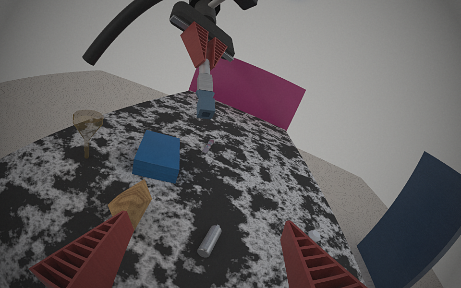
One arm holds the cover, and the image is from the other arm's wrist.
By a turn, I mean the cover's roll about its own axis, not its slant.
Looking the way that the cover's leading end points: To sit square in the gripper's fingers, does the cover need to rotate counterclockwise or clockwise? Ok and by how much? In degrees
26.9 degrees counterclockwise

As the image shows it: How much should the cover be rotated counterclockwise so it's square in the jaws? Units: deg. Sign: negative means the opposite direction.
-26.9

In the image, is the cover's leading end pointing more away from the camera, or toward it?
Toward

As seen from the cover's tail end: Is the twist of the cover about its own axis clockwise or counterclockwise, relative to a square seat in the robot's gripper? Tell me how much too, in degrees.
26.9 degrees clockwise
